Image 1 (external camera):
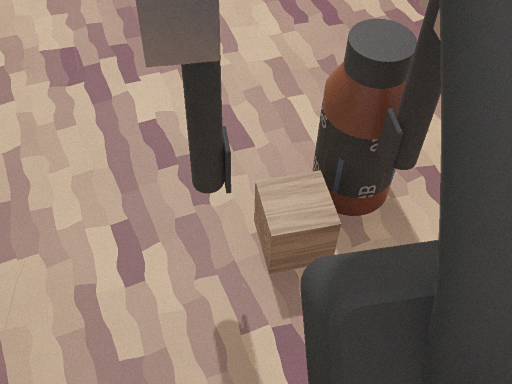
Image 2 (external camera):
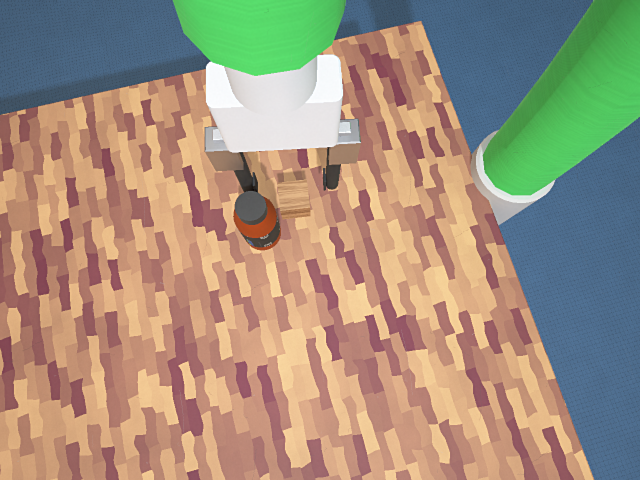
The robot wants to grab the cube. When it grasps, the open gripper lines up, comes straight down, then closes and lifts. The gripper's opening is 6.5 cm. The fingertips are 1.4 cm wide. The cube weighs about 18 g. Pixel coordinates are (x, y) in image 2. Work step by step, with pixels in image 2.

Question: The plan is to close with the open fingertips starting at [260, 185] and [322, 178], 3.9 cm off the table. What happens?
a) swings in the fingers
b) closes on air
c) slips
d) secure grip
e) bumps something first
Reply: Way in: clear.
Between the pads: nothing. They close 0.8 cm short of it.
Answer: b
